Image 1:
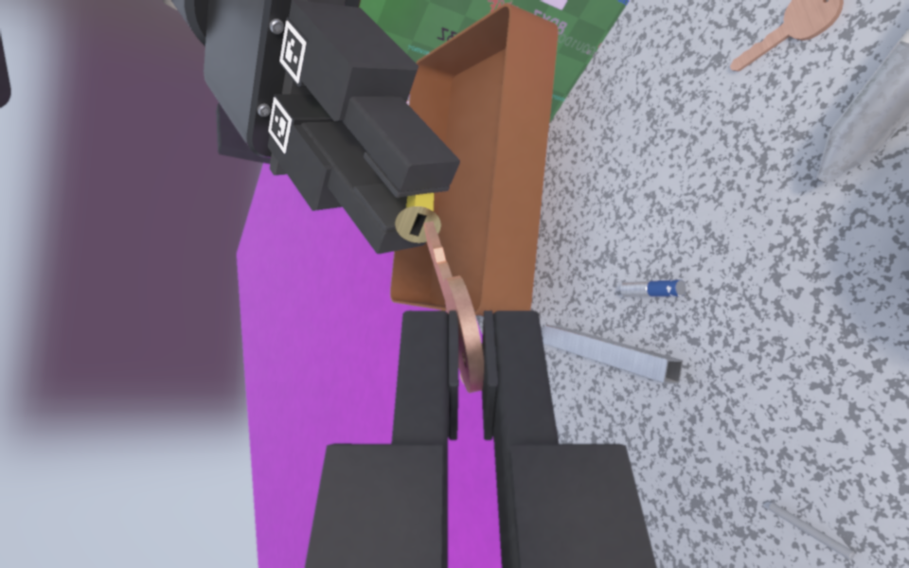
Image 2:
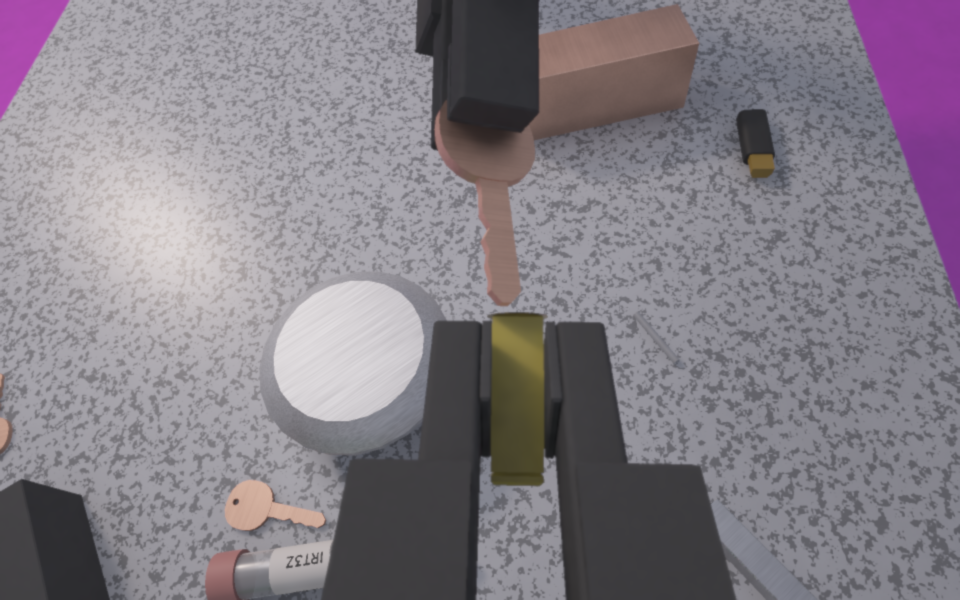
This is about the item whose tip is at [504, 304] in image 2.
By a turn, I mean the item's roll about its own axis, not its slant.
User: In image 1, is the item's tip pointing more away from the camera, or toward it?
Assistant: Away
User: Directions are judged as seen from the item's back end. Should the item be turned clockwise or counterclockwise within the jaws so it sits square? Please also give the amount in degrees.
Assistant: Clockwise, 4.3°
